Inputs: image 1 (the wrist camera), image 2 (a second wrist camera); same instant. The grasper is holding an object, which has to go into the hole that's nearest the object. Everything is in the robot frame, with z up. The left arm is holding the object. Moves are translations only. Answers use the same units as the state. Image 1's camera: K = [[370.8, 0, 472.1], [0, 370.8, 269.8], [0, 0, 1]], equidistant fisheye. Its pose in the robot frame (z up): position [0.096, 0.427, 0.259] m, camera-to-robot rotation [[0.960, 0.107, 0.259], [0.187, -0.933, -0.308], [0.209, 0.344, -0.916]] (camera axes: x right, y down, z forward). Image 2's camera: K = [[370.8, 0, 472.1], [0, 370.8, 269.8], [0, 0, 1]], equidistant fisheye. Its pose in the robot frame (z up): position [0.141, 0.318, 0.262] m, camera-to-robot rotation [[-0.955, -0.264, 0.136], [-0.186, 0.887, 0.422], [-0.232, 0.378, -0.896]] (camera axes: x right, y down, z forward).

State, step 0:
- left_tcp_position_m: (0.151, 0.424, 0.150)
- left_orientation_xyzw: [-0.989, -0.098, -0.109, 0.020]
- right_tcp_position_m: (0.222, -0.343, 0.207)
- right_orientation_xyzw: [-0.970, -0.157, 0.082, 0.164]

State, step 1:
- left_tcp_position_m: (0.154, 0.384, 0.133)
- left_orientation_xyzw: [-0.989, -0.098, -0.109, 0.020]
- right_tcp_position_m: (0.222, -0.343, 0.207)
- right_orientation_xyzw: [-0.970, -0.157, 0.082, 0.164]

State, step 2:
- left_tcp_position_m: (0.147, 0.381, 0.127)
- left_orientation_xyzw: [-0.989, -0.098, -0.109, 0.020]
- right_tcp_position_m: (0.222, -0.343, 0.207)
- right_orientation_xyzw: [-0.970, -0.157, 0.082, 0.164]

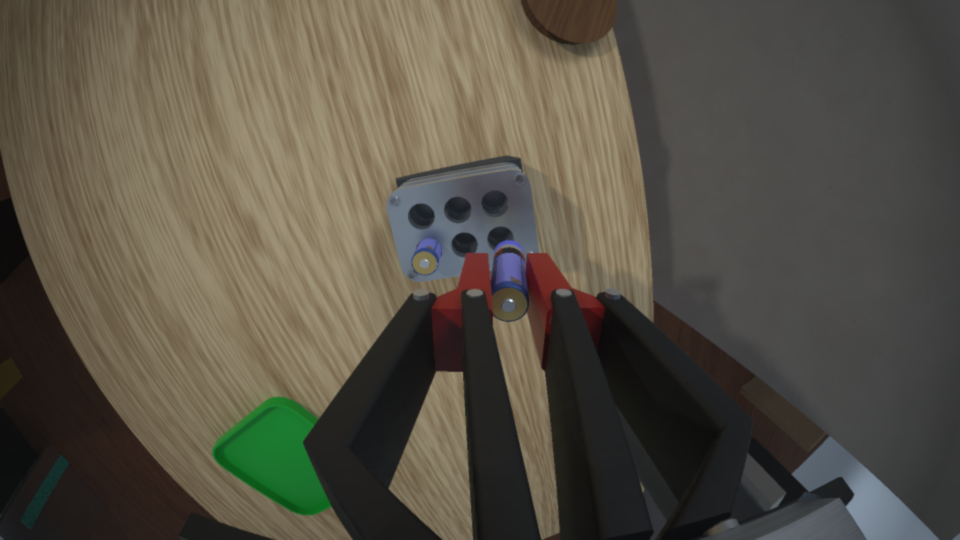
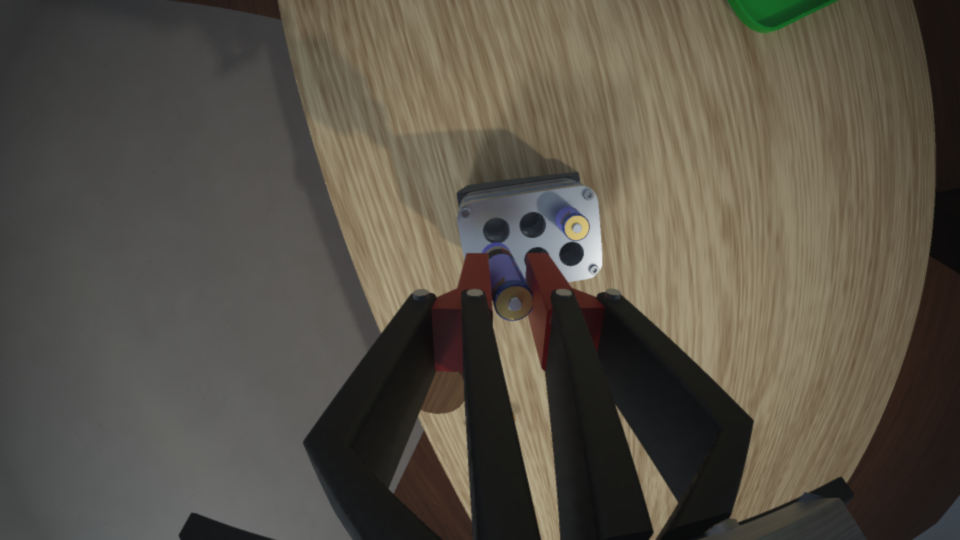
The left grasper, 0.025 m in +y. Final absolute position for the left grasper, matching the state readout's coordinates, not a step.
(0.147, 0.406, 0.127)
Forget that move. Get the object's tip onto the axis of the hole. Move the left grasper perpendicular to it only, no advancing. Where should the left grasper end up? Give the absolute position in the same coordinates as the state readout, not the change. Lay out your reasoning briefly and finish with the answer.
Now at (0.147, 0.381, 0.127)
Move by (-0.001, -0.004, -0.001)
x: 0.147 - 0.001 = 0.146
y: 0.381 - 0.004 = 0.377
z: 0.127 - 0.001 = 0.126
=> (0.146, 0.377, 0.126)
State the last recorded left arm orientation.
[-0.989, -0.098, -0.109, 0.020]
